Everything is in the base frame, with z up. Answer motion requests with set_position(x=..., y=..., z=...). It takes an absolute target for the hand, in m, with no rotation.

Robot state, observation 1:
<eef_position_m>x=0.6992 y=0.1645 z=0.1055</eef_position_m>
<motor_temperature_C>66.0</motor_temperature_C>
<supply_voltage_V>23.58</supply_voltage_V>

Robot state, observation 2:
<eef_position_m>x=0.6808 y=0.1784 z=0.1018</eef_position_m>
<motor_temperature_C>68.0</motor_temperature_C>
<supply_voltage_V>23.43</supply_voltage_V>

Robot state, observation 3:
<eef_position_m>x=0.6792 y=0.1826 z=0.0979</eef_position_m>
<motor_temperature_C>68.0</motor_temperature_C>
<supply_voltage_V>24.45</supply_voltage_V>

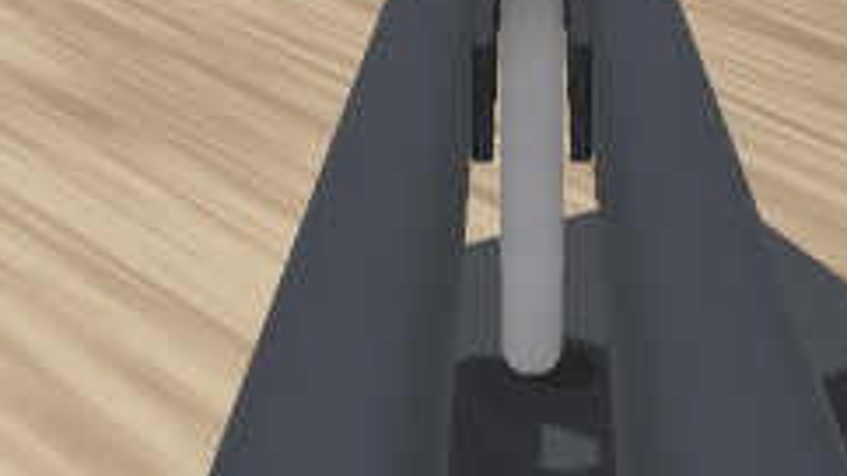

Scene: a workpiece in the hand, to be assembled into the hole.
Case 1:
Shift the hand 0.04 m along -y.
set_position(x=0.6792, y=0.1426, z=0.0979)
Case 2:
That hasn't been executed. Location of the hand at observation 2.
x=0.6808 y=0.1784 z=0.1018
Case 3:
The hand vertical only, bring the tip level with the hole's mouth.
set_position(x=0.6792, y=0.1826, z=0.0977)
